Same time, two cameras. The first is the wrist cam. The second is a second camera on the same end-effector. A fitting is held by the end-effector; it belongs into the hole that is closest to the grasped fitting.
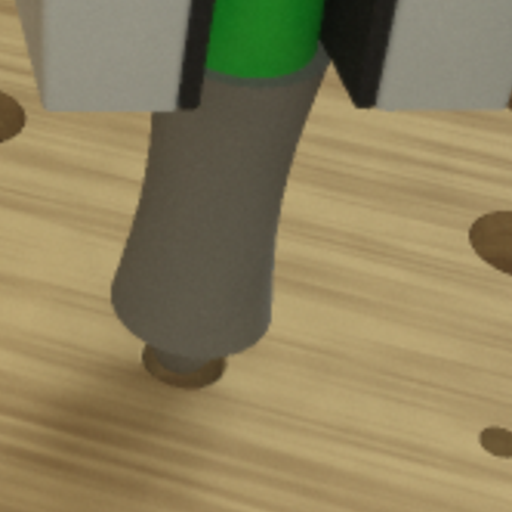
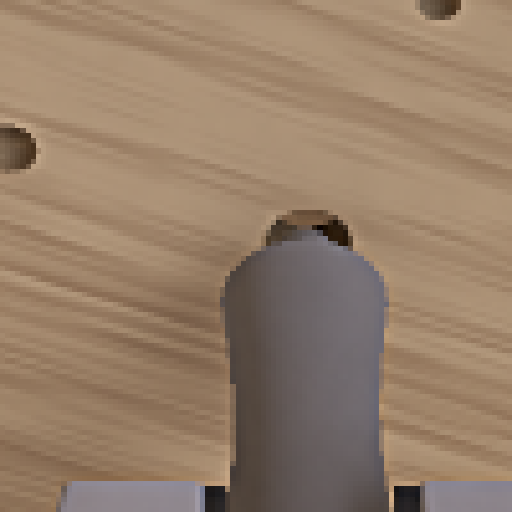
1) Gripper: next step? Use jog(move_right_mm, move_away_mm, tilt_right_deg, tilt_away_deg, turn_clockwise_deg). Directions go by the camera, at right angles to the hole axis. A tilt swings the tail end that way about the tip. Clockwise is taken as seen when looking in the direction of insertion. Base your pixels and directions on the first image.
jog(0.3, 0.2, 0, 0, 0)
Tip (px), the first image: [179, 357]
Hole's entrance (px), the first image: [183, 357]
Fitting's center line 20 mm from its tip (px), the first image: [217, 162]
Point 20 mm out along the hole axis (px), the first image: [221, 163]
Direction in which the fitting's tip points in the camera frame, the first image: [-0.01, 0.79, 0.62]
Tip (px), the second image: [303, 246]
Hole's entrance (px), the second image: [307, 243]
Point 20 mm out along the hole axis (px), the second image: [312, 448]
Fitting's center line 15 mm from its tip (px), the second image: [306, 395]
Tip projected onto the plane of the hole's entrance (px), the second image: [303, 244]
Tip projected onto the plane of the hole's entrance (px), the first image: [179, 358]
